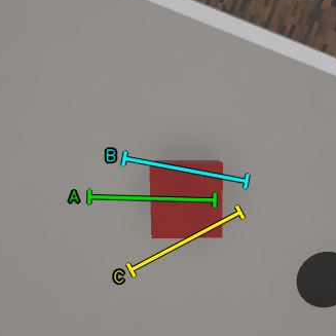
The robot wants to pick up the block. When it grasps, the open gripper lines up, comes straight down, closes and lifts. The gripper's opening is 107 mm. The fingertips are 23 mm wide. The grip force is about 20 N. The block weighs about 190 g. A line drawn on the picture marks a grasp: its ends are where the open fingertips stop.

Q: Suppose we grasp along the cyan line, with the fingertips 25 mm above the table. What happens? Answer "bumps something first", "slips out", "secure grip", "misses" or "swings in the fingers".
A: secure grip
